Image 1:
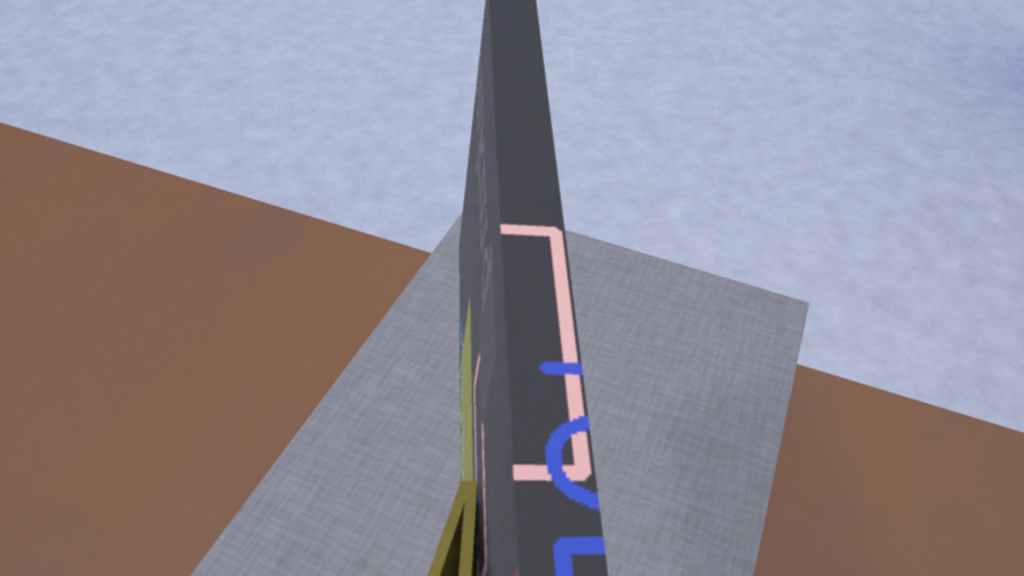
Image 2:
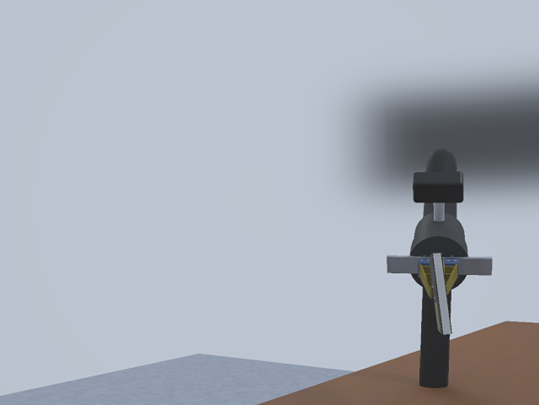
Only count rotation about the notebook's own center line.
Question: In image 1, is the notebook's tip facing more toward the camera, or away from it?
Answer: away

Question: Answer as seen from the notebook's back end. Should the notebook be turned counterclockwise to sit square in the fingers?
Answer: yes

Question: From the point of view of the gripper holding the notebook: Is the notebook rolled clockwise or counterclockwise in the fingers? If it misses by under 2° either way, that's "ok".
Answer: clockwise

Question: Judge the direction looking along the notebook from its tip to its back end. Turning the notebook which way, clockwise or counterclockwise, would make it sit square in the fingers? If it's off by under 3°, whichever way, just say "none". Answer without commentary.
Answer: clockwise
